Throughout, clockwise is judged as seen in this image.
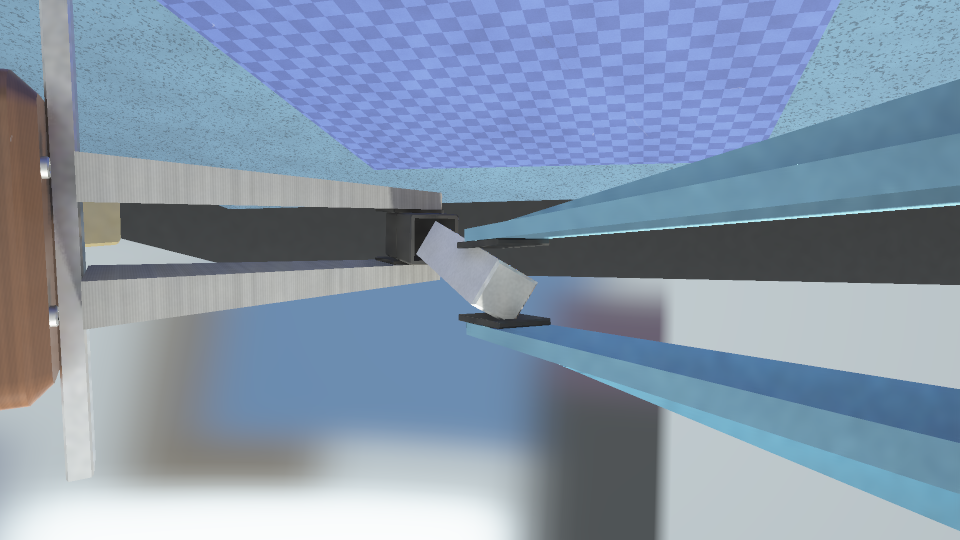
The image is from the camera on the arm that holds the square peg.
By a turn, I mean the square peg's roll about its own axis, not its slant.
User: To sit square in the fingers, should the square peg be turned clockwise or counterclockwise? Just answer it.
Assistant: Counterclockwise
